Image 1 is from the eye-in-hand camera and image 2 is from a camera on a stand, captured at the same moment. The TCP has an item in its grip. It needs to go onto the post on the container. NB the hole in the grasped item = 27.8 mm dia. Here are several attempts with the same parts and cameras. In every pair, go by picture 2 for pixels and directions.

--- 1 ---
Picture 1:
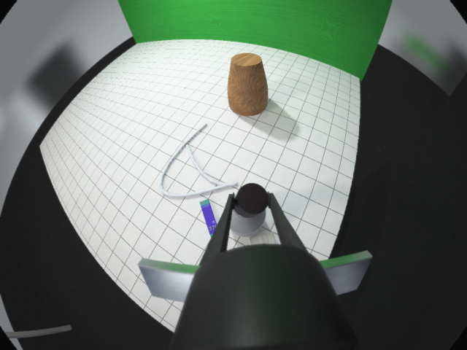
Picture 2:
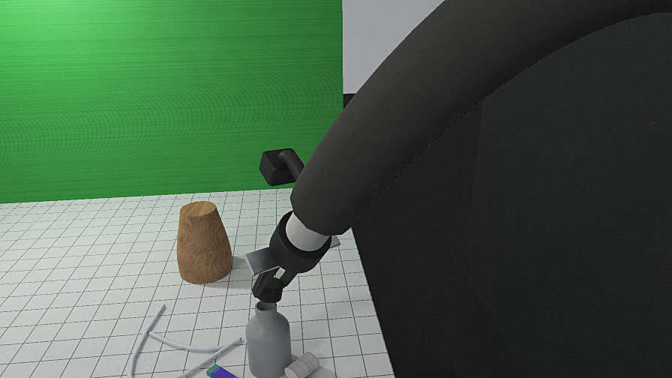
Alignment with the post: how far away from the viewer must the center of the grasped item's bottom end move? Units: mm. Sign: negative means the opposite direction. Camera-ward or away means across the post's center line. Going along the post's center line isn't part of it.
-2
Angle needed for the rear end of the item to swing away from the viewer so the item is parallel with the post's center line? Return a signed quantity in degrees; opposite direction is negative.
-6
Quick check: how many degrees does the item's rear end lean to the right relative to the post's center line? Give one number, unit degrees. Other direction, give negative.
12
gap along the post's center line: 11 mm

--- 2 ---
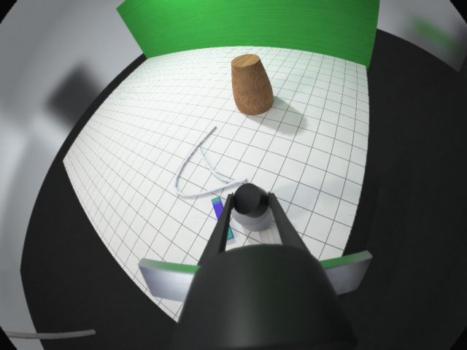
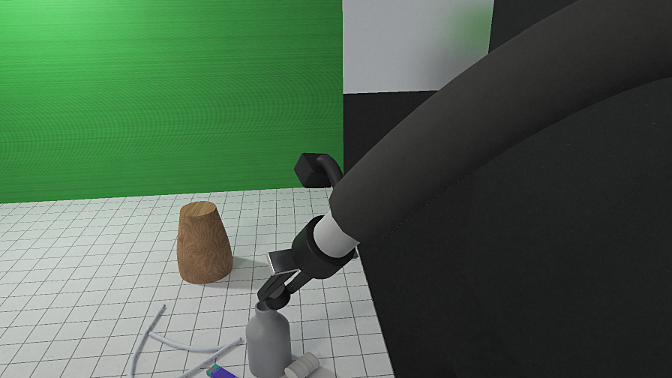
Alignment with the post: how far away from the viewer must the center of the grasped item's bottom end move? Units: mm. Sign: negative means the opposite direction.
6
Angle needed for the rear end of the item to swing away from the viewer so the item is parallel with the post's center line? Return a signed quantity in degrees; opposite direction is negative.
9
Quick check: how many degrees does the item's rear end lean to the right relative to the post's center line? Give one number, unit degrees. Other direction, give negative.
-20
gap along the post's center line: 10 mm

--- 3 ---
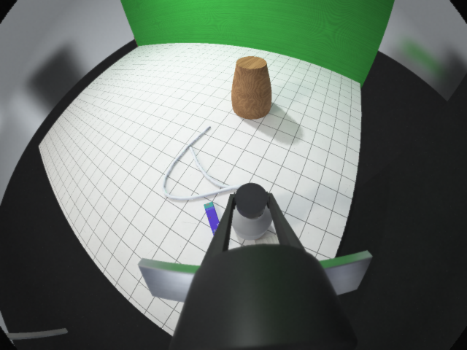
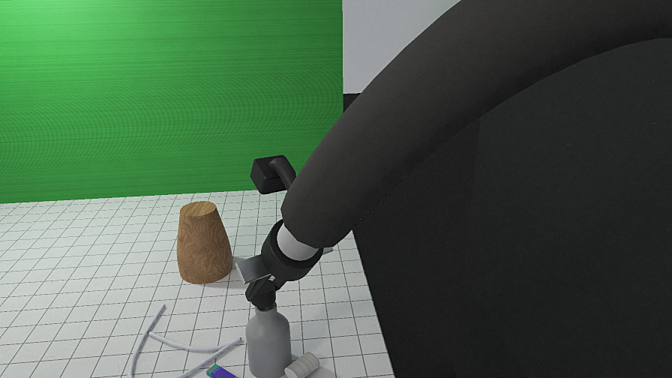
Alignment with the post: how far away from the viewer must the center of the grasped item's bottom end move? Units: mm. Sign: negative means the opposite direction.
-1
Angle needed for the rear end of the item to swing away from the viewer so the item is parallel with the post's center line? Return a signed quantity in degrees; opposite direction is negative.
0
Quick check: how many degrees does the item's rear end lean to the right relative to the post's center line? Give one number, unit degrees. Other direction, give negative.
0
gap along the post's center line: 8 mm

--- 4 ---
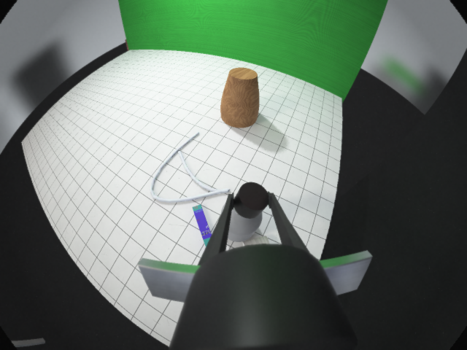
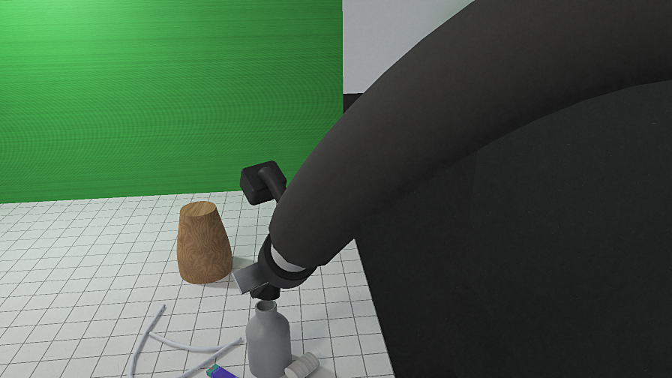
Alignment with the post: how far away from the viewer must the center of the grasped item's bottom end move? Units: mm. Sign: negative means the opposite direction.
5
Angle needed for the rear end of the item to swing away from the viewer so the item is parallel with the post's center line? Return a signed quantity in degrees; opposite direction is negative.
-11
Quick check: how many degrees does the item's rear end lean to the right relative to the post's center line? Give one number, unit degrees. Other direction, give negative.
9
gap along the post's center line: 18 mm

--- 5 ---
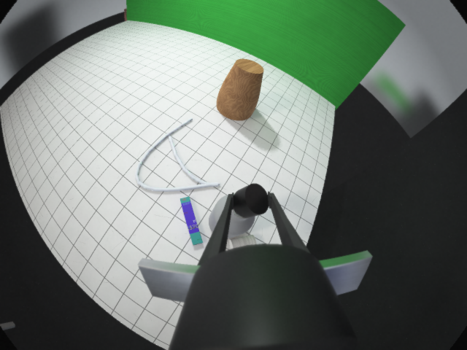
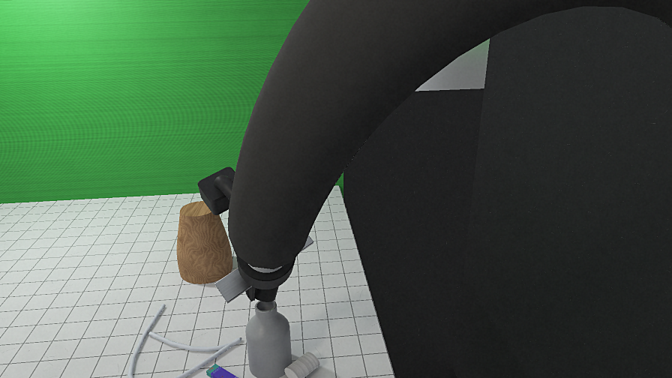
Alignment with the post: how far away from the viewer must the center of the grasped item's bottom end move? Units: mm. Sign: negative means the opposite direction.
1
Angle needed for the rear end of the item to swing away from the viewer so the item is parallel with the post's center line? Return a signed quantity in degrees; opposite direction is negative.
-8
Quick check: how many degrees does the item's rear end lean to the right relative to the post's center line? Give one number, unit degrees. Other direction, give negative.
19
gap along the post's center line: 16 mm

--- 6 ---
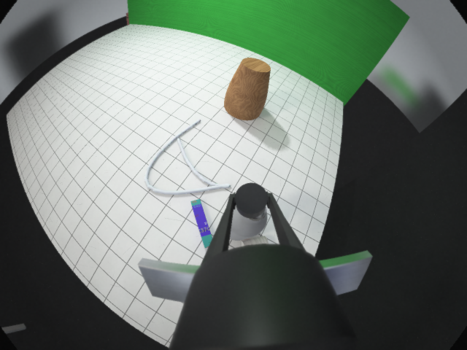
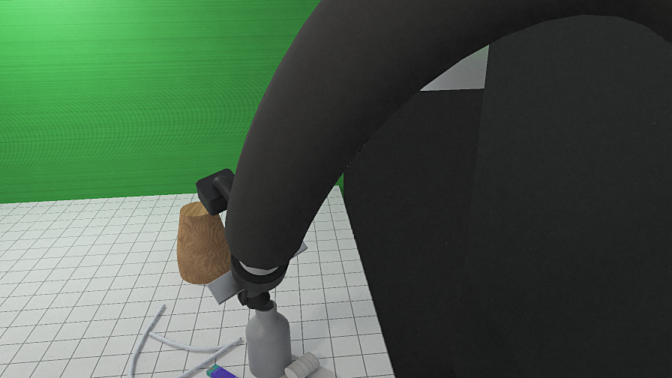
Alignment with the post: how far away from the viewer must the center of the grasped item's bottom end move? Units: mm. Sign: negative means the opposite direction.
0
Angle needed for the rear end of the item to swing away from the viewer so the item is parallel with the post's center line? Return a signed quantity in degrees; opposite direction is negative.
6
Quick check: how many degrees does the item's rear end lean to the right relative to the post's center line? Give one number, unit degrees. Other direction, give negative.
-14
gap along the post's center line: 10 mm
